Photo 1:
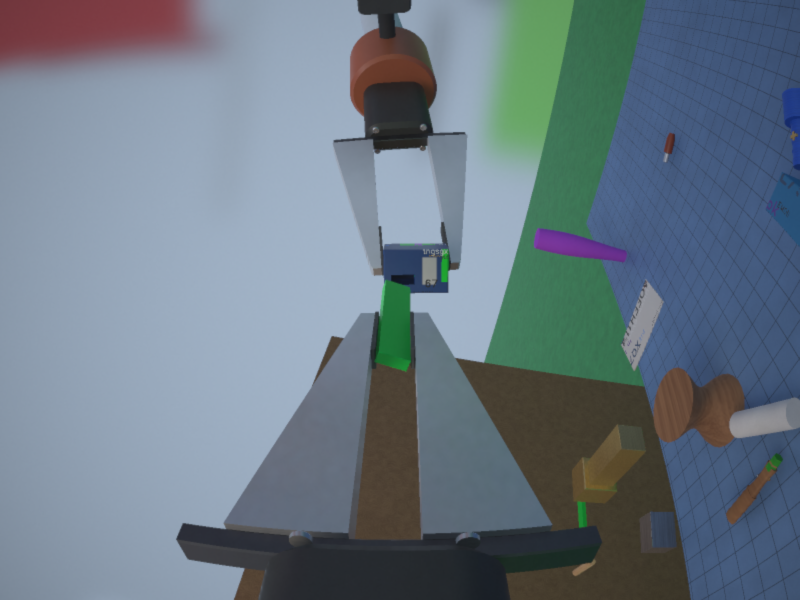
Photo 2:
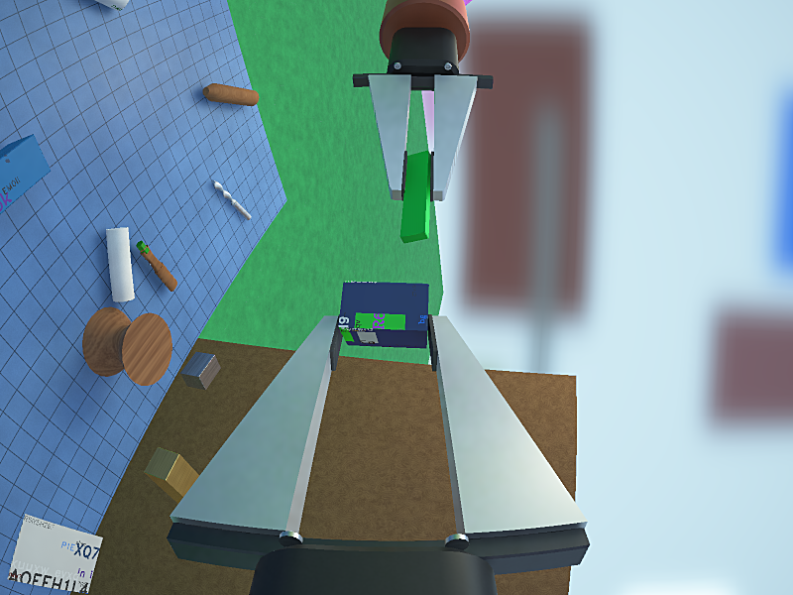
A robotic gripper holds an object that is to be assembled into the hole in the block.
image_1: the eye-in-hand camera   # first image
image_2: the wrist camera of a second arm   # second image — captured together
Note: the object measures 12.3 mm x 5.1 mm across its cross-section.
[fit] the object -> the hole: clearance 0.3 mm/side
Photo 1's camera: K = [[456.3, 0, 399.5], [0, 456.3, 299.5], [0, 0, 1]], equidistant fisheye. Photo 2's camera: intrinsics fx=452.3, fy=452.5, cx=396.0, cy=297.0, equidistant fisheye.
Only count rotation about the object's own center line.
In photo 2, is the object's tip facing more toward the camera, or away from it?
Toward
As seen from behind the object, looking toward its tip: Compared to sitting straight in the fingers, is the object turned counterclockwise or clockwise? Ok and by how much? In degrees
Clockwise, 20°
